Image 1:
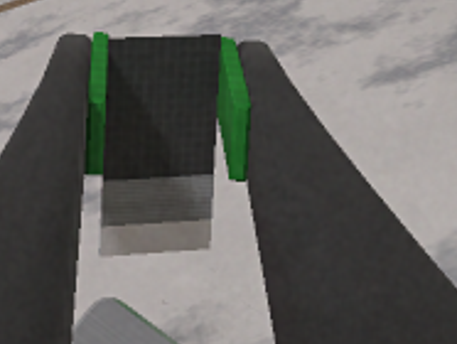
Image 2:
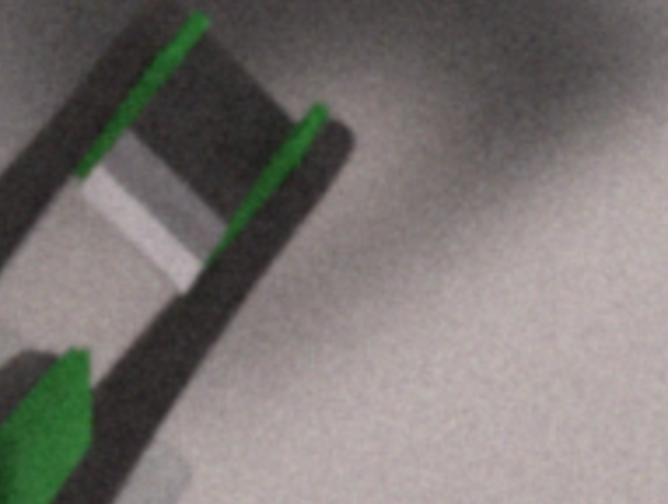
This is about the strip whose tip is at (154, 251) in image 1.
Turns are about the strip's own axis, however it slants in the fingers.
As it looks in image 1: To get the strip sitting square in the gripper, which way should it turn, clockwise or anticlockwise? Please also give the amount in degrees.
13 degrees clockwise
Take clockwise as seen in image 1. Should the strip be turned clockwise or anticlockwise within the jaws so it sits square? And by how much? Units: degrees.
13 degrees clockwise
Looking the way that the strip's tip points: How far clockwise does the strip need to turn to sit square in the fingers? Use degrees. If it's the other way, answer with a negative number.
+13
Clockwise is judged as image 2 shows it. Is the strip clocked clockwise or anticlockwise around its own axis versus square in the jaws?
clockwise
